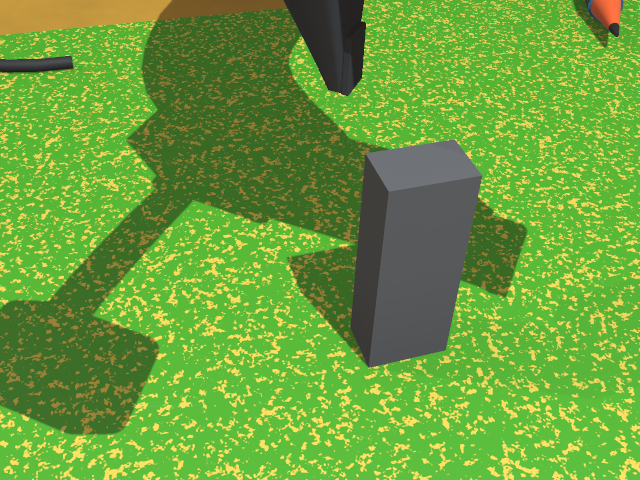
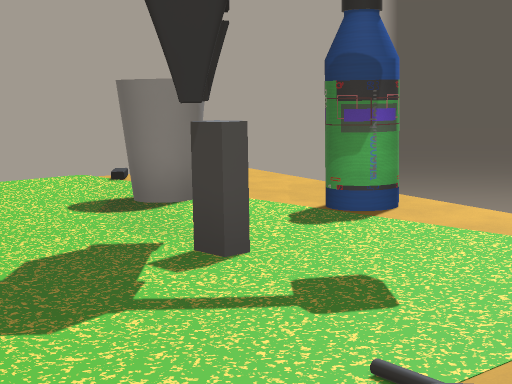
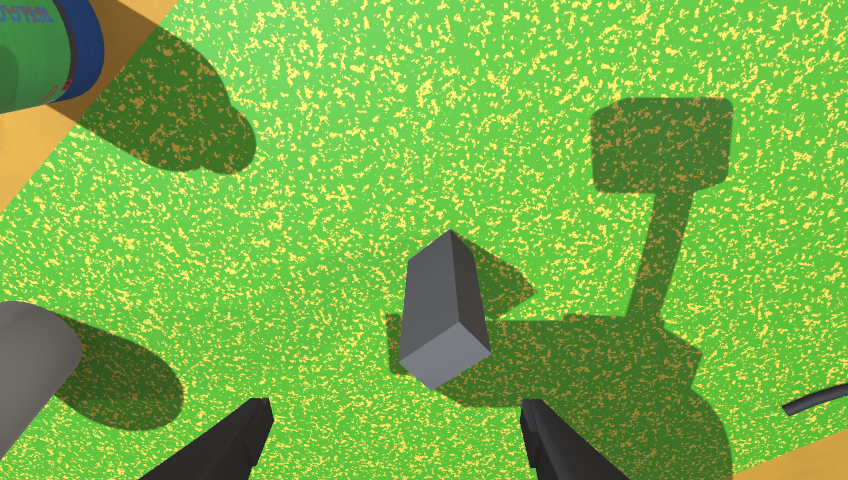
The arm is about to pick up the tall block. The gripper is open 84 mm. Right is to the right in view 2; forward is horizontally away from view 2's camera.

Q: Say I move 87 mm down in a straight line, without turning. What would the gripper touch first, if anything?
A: The tall block
